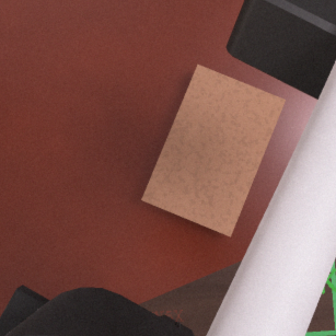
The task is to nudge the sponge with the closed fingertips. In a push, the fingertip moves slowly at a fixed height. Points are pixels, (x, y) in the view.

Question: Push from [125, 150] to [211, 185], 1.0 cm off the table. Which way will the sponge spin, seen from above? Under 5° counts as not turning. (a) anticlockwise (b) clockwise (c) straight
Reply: a

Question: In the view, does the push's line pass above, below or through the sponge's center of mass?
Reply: Below it

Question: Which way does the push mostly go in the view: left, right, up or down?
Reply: right
